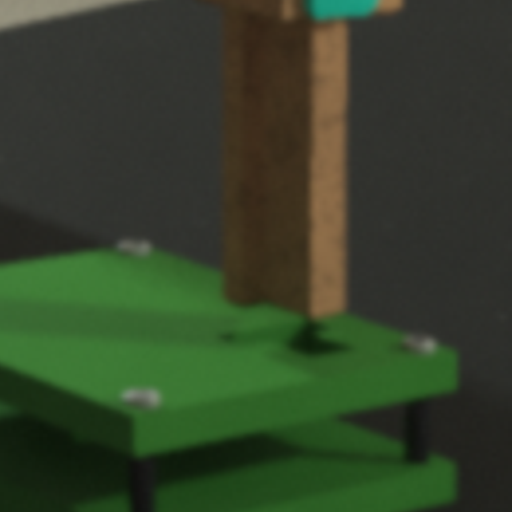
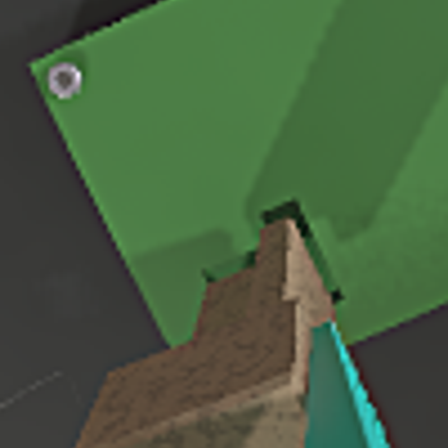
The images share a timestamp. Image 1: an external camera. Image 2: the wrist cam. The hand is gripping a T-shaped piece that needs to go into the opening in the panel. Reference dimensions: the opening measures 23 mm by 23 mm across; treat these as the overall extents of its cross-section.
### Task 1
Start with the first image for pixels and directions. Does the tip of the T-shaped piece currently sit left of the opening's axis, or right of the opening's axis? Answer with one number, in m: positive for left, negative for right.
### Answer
0.0004

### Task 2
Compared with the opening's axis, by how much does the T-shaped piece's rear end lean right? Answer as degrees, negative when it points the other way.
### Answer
-0.1

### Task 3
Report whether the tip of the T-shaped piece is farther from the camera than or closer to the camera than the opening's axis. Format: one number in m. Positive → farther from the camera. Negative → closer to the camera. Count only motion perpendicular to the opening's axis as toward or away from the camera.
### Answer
-0.0004
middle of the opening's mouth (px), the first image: (297, 340)
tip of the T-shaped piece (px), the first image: (295, 307)
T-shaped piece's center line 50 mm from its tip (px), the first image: (296, 60)
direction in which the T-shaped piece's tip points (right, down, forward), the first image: [-0.07, 0.94, 0.32]
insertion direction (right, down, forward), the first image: [-0.08, 0.94, 0.32]
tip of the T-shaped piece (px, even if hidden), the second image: (264, 281)
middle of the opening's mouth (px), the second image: (266, 272)
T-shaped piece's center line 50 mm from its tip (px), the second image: (250, 388)
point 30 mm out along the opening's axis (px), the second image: (260, 327)
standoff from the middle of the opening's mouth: 0.0068 m
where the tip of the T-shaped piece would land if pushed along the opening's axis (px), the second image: (265, 270)
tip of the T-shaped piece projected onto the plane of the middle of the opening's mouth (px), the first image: (295, 340)

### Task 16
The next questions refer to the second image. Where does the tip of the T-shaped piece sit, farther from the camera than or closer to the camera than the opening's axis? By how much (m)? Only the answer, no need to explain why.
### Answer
closer, 0.0005 m
